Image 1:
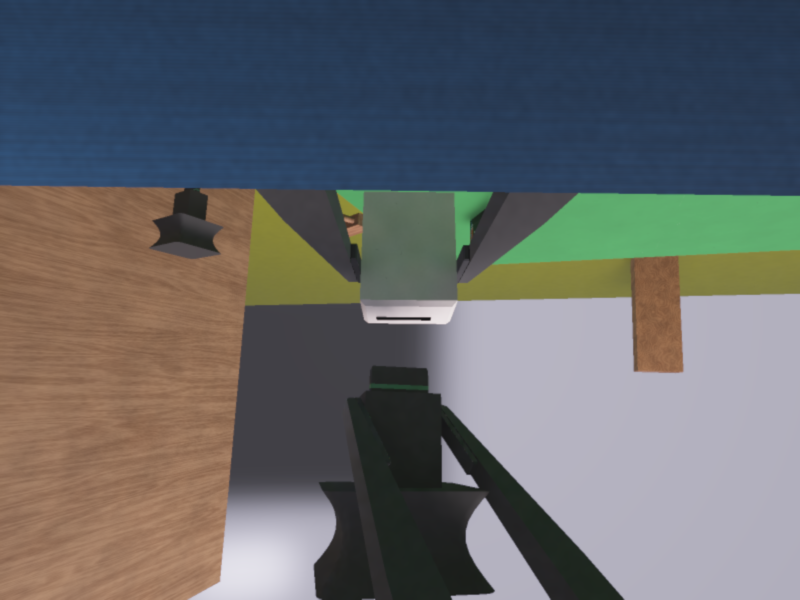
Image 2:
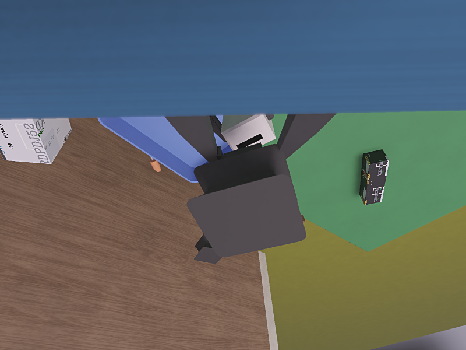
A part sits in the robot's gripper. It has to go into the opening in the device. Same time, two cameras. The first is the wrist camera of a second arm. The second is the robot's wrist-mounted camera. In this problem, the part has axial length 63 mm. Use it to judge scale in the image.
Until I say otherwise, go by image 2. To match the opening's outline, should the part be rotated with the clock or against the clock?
against
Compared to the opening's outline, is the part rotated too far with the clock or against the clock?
with
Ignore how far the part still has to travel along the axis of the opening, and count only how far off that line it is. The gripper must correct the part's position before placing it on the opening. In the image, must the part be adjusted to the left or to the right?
To the right
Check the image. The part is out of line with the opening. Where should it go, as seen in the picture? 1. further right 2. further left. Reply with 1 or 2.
1
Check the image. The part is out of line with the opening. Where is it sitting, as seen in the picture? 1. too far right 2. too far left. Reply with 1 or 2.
2
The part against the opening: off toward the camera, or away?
toward the camera
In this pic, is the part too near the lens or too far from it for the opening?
Too near
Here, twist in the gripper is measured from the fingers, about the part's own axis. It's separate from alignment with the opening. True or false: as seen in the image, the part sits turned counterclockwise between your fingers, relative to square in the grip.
True
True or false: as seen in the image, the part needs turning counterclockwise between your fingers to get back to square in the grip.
False
